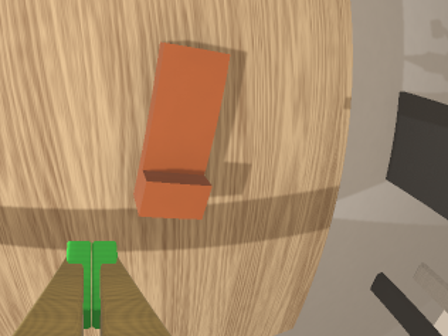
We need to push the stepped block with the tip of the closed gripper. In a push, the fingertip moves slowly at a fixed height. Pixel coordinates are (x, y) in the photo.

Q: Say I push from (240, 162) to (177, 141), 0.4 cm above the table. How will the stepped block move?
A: It slides along with almost no turn.
